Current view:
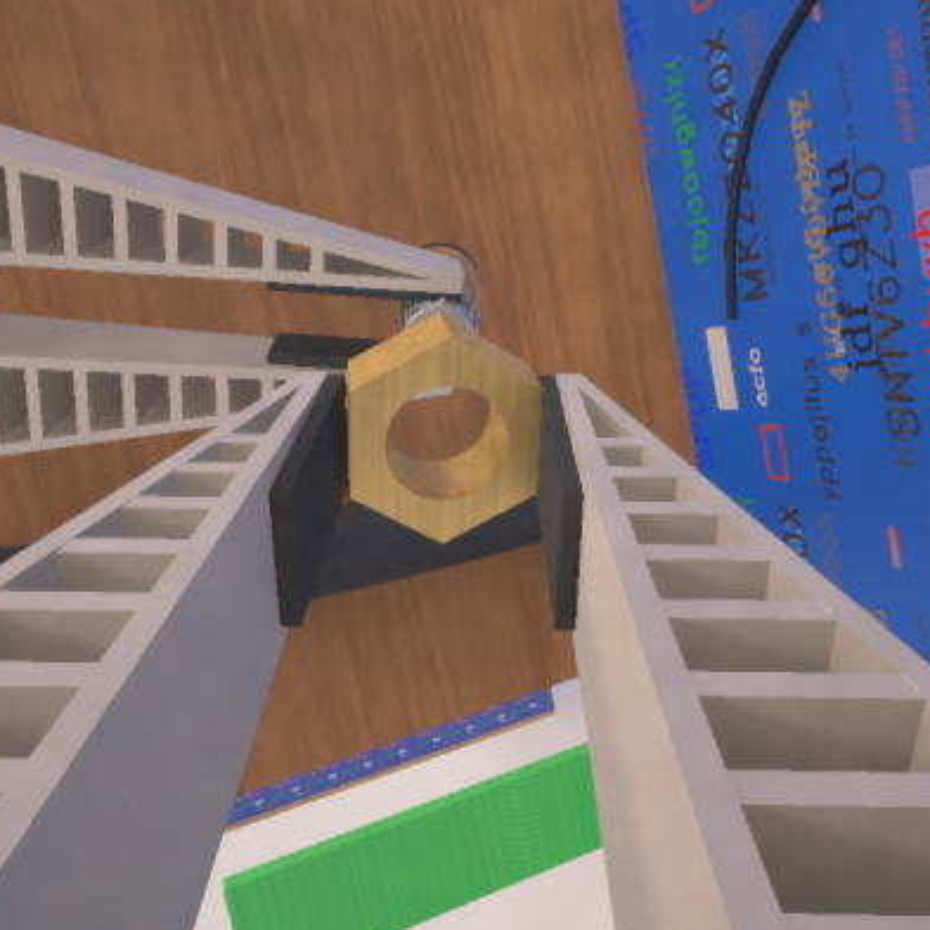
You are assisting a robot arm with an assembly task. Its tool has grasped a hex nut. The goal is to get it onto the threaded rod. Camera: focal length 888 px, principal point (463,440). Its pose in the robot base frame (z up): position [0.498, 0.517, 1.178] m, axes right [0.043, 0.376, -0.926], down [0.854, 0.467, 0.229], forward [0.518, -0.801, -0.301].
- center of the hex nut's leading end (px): (435,409)
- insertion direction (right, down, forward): [-0.03, -0.38, 0.92]

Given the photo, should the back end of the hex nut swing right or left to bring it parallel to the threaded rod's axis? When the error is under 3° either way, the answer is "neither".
left
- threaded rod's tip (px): (440,343)
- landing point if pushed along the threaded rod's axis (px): (436,325)

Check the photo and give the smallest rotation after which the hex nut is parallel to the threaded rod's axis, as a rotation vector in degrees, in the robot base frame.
[7, 1, 0]
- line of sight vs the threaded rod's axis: 16.4°
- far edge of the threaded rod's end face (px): (440,378)
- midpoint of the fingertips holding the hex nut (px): (441,427)

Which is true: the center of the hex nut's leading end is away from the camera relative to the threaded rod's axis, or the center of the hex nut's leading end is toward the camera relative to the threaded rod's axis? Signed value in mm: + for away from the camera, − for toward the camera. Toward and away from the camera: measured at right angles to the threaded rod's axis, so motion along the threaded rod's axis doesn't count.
-3.8

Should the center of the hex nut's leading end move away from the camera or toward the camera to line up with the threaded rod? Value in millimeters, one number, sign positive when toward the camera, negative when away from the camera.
-3.8

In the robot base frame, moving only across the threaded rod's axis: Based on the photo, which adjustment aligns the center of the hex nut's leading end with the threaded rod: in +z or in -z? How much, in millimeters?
-z, 0.4 mm
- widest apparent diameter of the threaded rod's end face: 73 px
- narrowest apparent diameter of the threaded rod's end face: 70 px
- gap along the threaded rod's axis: 47.1 mm
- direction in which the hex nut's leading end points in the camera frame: [-0.14, -0.37, 0.92]
